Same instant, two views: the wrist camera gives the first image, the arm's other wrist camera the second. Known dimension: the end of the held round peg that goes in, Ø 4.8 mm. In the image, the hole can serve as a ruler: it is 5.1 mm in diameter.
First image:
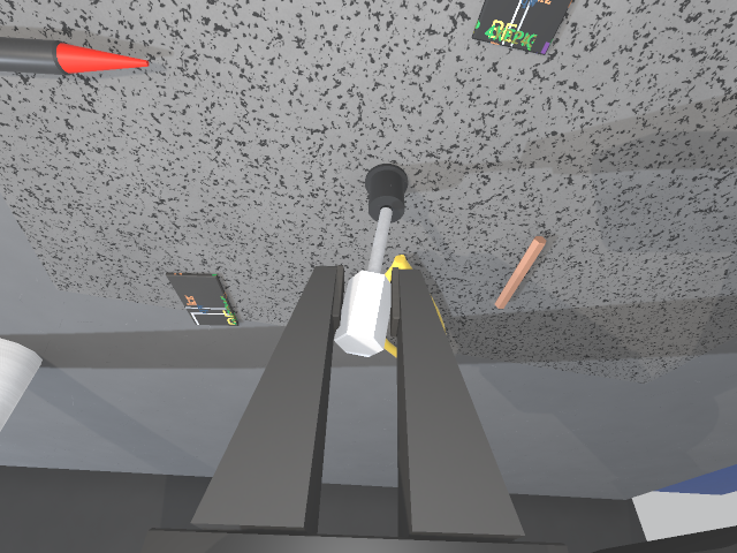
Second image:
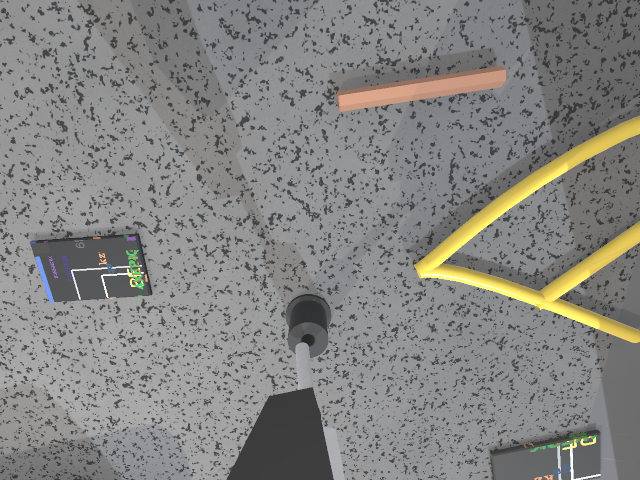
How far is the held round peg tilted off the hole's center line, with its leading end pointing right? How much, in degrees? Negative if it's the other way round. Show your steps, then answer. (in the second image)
Leading end at (302, 347)
10 mm back along its center line: (304, 368)
If it were straight, that would be at (301, 365)
The difference has a component of 2.9 px right
At about 3.03 px/mm, that's 2.9 / 3.03 = 1.0 mm
Its back end leans asin(1.0 / 10) = 6° that way, so its leading end points left
So: -6
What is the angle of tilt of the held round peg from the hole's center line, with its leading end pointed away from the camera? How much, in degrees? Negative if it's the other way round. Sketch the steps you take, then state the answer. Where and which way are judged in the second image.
Leading end at (302, 347)
10 mm back along its center line: (304, 368)
If it were straight, that would be at (301, 365)
The difference has a component of 3.1 px farther from the camera
At about 2.57 px/mm, that's 3.1 / 2.57 = 1.2 mm
Its back end leans asin(1.2 / 10) = 7° that way, so its leading end points closer to the camera
So: -7
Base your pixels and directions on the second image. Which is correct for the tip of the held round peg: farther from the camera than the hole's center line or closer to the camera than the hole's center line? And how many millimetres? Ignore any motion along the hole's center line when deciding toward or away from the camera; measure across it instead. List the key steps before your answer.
The second image: leading end at (302, 347), hole at (308, 340)
The first image: leading end at (386, 211), hole at (386, 210)
Let g be the gap along the axis, d the offset away from the second image's camera, and s the offset to the right in the second image
s ≈ -2.1 mm
In the second image it looks 2.5 mm out along the axis: 0.55 g + 0.84 d + 0.01 s = 2.5
In the first image it looks 0.6 mm out along the axis: 0.65 g - 0.24 d + 0.72 s = 0.6
Solving: g = 3.5 mm, d = 0.7 mm
So: Farther, 0.7 mm
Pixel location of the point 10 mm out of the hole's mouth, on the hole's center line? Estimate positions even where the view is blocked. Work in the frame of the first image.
(386, 226)
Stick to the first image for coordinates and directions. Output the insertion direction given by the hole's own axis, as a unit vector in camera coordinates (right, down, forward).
[0.03, -0.77, 0.64]
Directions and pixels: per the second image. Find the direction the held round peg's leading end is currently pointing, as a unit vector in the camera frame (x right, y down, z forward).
[-0.11, -0.41, 0.91]
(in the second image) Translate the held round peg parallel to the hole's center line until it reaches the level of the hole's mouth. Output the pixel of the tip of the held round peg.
(302, 342)
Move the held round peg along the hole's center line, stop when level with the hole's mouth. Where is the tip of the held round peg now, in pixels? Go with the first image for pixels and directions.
(386, 206)
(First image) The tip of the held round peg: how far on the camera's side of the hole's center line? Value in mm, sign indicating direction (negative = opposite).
2.2
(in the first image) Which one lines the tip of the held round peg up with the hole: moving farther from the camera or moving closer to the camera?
Farther
